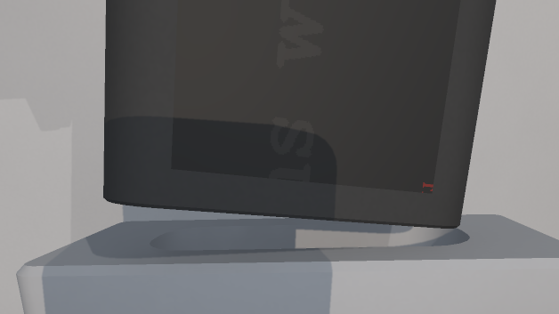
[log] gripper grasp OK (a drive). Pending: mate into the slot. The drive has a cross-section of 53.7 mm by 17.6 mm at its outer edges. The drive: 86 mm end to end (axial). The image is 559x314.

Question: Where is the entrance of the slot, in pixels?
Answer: (308, 235)
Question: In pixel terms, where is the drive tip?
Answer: (293, 212)
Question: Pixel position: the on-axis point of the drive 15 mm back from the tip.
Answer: (303, 112)
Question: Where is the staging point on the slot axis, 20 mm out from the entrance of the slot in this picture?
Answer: (305, 120)
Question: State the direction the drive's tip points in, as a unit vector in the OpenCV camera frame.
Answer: [-0.10, 0.98, 0.18]
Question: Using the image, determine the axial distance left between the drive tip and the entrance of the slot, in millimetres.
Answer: 5.9 mm
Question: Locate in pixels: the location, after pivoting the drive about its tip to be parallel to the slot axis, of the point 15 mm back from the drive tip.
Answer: (290, 110)
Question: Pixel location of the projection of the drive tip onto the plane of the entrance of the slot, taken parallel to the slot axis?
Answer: (295, 249)
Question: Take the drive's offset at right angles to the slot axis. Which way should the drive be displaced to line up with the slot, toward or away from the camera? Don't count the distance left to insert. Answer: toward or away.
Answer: away
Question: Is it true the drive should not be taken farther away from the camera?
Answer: No
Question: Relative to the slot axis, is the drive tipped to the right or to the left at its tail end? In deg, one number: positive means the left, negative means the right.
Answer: -7
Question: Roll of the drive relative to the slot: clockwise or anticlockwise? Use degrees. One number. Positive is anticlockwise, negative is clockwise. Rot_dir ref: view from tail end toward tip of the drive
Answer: +16
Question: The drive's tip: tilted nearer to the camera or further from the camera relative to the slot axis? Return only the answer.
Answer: nearer
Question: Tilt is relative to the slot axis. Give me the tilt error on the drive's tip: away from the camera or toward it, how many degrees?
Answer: Toward the camera, 4°
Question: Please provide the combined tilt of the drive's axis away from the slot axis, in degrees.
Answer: 8°
